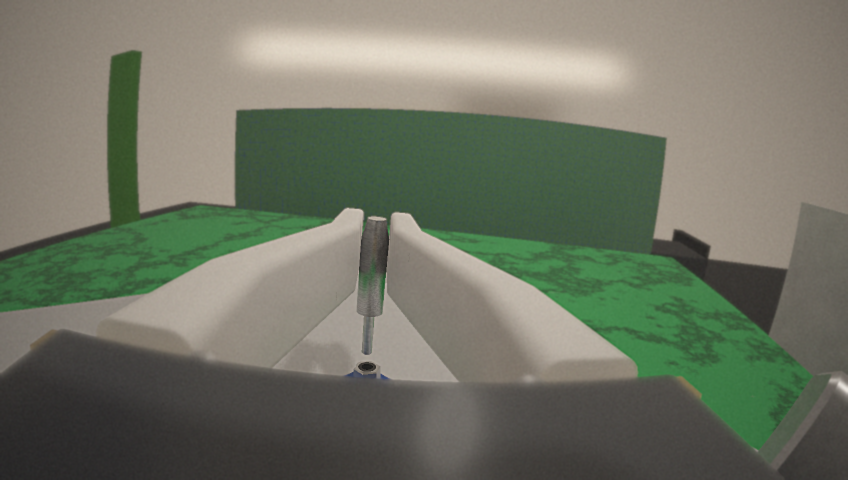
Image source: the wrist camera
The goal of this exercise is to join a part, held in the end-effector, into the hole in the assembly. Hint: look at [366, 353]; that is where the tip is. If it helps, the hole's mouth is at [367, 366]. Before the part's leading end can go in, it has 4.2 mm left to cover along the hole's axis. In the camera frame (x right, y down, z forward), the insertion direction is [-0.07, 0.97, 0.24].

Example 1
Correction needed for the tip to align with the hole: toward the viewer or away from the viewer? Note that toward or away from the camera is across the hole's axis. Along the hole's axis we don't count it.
Toward
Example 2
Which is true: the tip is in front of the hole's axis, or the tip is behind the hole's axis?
Behind
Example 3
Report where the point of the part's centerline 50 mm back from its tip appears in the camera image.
[376, 226]
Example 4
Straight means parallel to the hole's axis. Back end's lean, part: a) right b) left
a
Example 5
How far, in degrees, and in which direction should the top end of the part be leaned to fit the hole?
3° to the left
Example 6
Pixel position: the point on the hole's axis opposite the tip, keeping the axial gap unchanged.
[367, 357]
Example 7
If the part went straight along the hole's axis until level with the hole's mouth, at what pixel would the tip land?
[366, 362]
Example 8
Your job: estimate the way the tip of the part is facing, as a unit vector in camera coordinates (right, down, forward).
[-0.11, 0.97, 0.24]
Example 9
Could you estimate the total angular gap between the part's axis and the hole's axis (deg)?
3 degrees
